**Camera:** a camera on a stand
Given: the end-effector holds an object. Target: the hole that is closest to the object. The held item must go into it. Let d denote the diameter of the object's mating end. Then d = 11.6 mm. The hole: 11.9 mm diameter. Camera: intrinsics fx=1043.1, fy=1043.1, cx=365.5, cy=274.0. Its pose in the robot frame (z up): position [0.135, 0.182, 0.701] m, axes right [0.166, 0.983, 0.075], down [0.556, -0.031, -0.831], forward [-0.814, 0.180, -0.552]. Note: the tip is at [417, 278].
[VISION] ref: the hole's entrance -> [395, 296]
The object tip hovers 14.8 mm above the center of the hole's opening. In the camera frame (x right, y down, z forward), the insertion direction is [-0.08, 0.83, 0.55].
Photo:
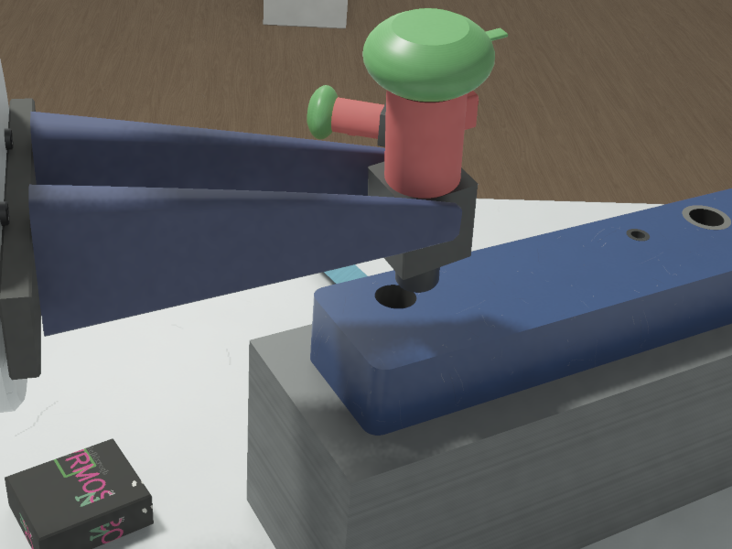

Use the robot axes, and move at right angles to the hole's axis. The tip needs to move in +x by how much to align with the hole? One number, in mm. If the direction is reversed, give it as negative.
-13
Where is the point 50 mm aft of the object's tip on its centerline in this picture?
[425, 116]
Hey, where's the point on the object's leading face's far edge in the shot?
[418, 265]
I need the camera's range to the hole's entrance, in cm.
29.3 cm
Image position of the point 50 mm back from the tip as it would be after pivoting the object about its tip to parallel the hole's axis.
[438, 103]
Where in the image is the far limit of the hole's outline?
[397, 284]
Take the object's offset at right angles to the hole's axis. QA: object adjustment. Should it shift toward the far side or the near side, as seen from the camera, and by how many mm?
Far side, 12 mm
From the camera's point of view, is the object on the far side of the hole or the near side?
The near side
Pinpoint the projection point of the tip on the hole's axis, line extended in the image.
[400, 252]
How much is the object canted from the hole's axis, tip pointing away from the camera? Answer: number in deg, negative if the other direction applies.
8
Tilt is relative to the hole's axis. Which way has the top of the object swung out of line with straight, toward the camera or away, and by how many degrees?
Toward the camera, 8°
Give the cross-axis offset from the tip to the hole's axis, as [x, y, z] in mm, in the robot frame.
[-13.1, -1.9, 0.0]
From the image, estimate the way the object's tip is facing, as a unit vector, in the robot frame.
[-0.11, 0.09, -0.99]
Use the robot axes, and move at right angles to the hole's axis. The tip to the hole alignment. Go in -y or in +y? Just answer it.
-y
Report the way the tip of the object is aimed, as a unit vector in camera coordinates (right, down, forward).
[-0.01, 0.76, 0.65]
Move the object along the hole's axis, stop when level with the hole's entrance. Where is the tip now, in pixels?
[411, 324]
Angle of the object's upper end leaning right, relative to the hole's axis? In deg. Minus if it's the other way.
-3
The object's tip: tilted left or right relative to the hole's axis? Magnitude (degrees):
right, 3°
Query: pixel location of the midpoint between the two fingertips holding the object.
[443, 195]
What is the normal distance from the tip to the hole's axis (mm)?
13 mm
